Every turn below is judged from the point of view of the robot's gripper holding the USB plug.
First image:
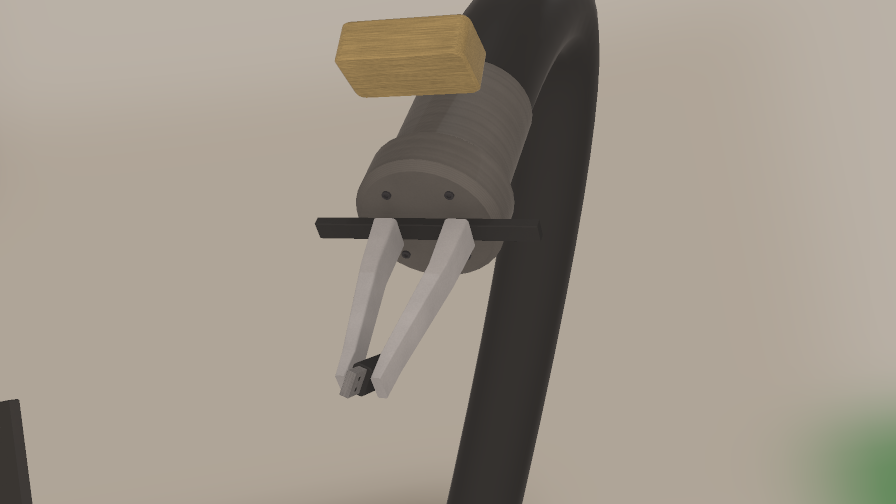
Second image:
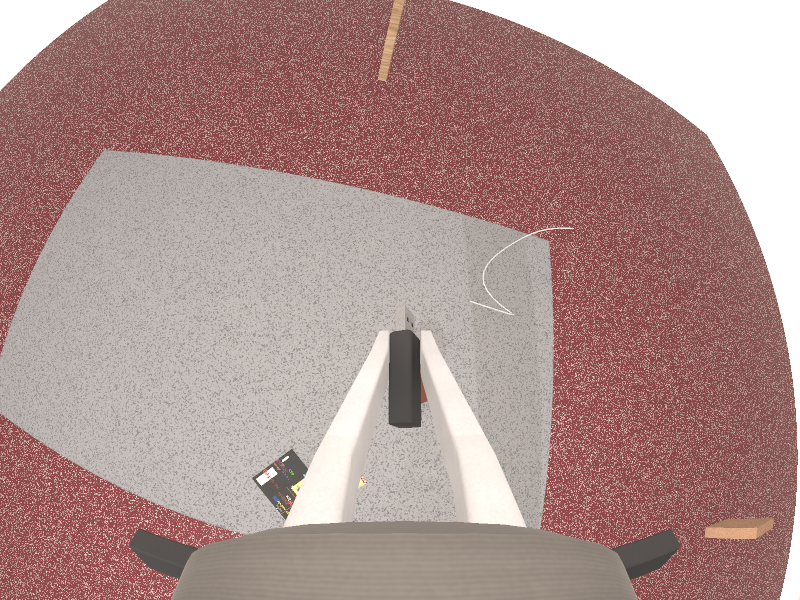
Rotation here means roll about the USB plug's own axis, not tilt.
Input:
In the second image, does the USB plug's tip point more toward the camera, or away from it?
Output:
Away

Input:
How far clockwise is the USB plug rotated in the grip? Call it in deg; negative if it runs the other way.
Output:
-21

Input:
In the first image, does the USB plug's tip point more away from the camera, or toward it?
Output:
Toward
